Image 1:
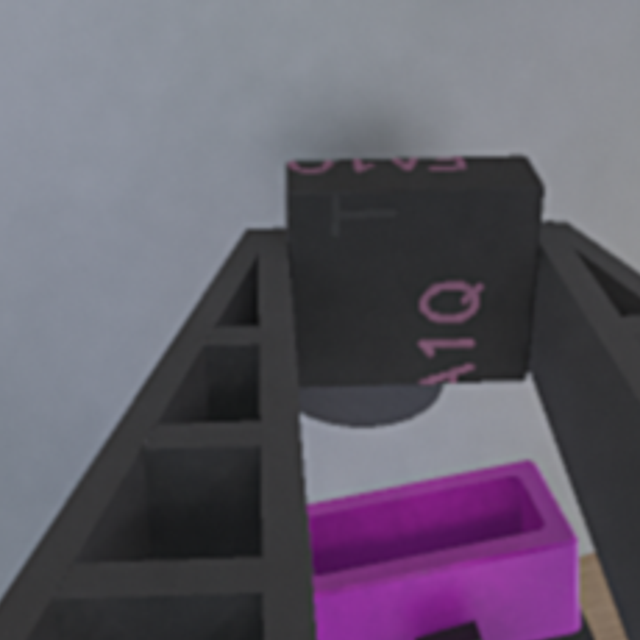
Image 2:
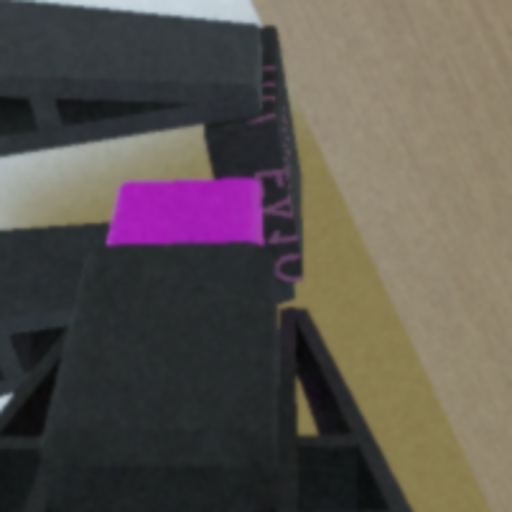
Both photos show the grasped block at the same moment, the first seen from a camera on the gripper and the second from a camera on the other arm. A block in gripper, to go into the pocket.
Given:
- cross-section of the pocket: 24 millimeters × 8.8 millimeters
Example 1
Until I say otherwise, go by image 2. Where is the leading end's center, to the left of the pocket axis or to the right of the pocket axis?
right
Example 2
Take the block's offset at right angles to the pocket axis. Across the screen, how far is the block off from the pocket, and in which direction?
5 mm to the right
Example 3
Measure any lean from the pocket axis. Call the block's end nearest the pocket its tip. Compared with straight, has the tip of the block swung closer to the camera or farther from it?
farther
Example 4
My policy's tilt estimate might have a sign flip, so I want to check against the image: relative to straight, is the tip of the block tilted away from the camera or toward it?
The tip is tilted away from the camera.
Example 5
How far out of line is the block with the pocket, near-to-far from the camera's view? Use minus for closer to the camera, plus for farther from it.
-2 mm
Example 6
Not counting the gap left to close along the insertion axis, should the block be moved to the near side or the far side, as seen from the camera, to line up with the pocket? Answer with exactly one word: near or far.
far
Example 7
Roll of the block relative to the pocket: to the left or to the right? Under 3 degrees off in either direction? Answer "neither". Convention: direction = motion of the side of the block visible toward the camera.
left
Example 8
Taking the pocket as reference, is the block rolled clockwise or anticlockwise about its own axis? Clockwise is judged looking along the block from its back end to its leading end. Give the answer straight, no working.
clockwise
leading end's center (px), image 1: [404, 364]
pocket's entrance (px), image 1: [419, 523]
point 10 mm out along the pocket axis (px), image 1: [411, 444]
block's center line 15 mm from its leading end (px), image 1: [409, 228]
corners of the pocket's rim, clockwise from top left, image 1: [296, 518], [519, 473], [548, 529], [310, 578]
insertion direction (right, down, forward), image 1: [0.13, 0.88, 0.45]
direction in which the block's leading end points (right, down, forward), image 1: [0.02, 0.90, 0.44]
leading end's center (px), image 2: [255, 210]
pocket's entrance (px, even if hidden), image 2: [198, 299]
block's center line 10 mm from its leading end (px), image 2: [257, 157]
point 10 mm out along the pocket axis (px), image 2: [203, 246]
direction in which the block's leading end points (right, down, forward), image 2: [-0.05, 0.64, -0.76]
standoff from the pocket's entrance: 16 mm
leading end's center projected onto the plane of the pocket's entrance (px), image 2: [253, 289]
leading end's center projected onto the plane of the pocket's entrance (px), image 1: [416, 486]
